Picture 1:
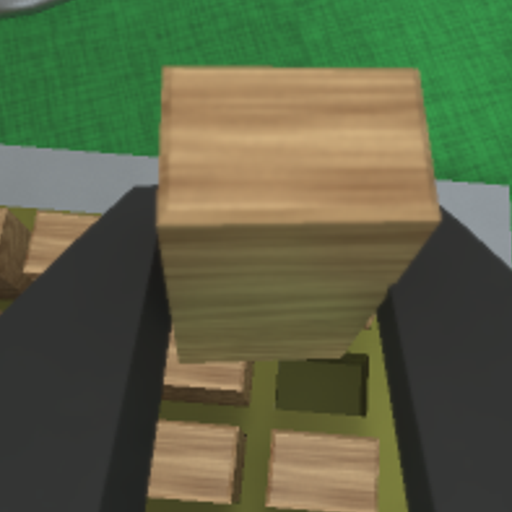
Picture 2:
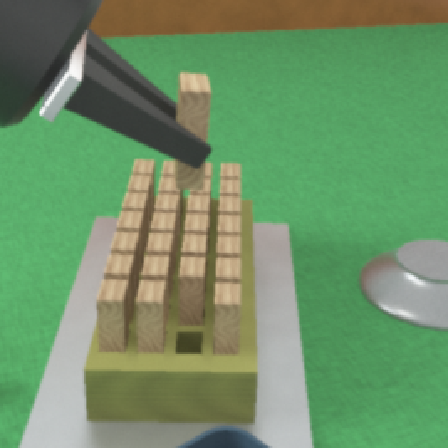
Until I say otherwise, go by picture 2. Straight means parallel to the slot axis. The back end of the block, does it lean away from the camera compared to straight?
No
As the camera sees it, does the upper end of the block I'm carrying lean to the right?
Yes
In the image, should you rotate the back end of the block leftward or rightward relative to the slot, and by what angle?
Leftward, 3°
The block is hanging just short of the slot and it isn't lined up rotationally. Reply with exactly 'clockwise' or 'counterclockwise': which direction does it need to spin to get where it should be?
clockwise
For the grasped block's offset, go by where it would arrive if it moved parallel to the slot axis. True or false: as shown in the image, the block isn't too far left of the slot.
False
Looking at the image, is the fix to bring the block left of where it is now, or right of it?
The fix is to bring it right.
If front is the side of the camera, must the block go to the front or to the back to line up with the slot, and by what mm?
To the front, 12.8 mm.
